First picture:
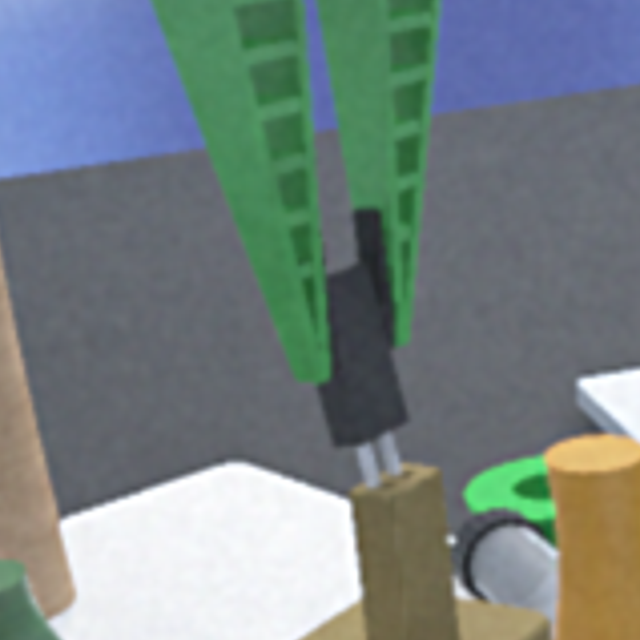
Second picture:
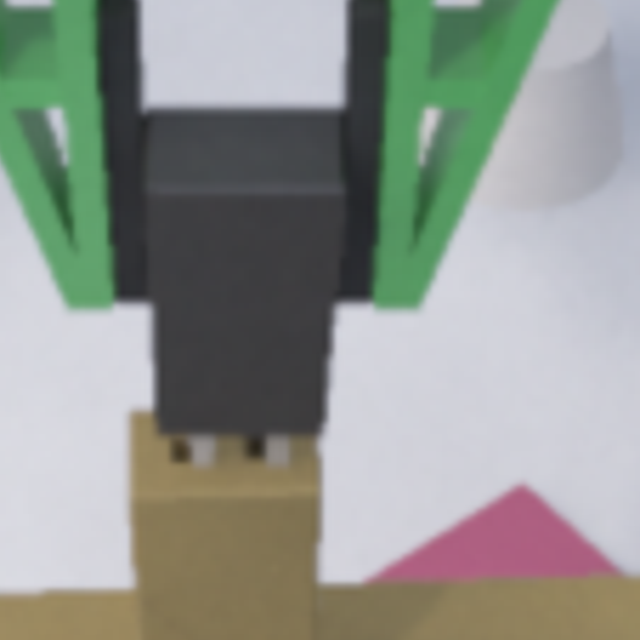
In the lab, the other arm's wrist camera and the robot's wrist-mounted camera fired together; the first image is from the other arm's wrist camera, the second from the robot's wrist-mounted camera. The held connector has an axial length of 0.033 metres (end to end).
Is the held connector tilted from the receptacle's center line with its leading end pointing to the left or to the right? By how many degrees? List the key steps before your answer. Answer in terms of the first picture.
Leading end at (384, 479)
30 mm back along its center line: (332, 291)
If it were straight, that would be at (362, 291)
The difference has a component of 29.6 px to the left
At about 6.86 px/mm, that's 29.6 / 6.86 = 4.3 mm
Its upper end leans asin(4.3 / 30) = 8° that way, so its leading end points to the right
=> 8° right

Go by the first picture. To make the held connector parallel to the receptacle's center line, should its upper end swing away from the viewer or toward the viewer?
toward

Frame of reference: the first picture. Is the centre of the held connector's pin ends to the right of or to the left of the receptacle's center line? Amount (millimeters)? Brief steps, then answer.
Leading end at (384, 479), receptacle at (395, 479)
Gap along the axis ≈ 0.3 mm
Pushed straight in, it lands at (384, 481)
Its miss has a component of 10.4 px to the left
Scale that way ≈ 6.64 px/mm
Offset = 10.4 / 6.64 = 1.6 mm
=> 1.6 mm left
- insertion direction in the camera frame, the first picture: [0.05, 0.95, 0.31]
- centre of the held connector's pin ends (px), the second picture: (239, 455)
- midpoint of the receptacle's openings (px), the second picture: (223, 446)
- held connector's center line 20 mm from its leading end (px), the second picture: (242, 285)
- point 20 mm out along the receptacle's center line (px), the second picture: (221, 231)
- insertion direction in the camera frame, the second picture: [0.00, 0.62, 0.78]
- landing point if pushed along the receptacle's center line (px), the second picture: (239, 459)
